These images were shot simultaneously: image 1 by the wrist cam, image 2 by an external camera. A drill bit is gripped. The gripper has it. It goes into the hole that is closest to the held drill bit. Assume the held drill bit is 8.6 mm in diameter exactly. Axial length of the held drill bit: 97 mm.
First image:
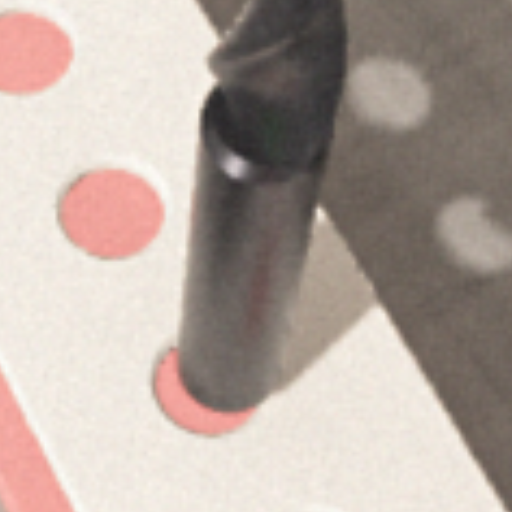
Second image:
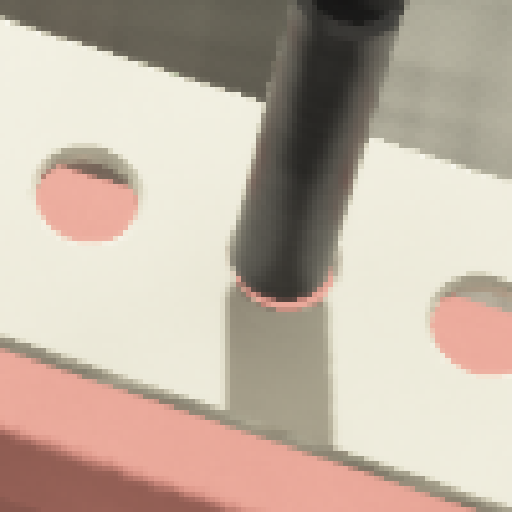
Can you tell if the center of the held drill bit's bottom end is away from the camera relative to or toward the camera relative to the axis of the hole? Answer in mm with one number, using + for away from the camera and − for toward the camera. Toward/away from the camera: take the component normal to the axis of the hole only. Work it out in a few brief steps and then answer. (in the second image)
The second image: bottom at (279, 261), hole at (284, 260)
The first image: bottom at (228, 367), hole at (211, 379)
Let g be the gap along the axis, d the offset away from the second image's camera, and s the offset to the right in the second image
s ≈ -0.4 mm
In the second image it looks -0.2 mm out along the axis: 0.51 g + 0.86 d = -0.2
In the first image it looks 1.1 mm out along the axis: 0.35 g - 0.59 d + 0.73 s = 1.1
Solving: g = 1.8 mm, d = -1.3 mm
Answer: -1.3
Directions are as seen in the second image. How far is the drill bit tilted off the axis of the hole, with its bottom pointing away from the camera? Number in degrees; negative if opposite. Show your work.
If it were straight, the drill bit would be seen about 31° from end-on
It's seen about 30° from end-on
Its top leans 31 - 30 = 1° toward the camera, so its bottom points away from the camera
Answer: 1
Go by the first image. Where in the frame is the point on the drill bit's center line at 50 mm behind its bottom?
(275, 67)
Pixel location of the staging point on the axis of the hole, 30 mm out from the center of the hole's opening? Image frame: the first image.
(229, 229)
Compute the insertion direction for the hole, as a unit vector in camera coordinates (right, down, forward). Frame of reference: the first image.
[0.00, 0.43, 0.90]
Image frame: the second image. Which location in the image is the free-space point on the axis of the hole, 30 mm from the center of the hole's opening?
(331, 72)
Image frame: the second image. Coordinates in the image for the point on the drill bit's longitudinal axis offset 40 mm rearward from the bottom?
(345, 11)
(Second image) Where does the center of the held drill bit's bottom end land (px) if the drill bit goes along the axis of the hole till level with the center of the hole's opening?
(276, 272)
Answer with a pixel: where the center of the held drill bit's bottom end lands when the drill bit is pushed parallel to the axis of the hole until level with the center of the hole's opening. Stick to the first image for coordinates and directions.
(227, 375)
